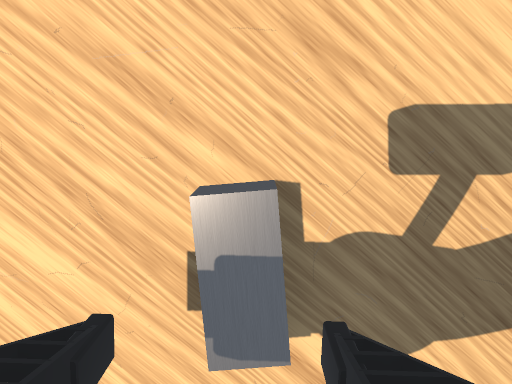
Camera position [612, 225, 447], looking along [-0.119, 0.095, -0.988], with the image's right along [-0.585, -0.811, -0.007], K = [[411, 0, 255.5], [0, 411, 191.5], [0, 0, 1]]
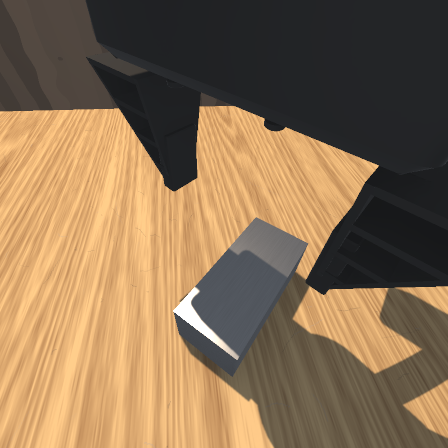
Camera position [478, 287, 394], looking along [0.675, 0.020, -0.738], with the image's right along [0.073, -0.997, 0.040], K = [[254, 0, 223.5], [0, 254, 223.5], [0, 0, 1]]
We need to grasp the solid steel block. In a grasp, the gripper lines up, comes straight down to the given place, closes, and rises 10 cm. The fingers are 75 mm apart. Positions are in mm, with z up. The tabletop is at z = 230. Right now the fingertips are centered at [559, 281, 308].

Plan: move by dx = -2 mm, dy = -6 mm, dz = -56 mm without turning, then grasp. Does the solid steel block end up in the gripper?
Yes

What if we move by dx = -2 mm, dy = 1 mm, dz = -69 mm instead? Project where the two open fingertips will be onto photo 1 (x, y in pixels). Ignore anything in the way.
[161, 274] and [303, 279]
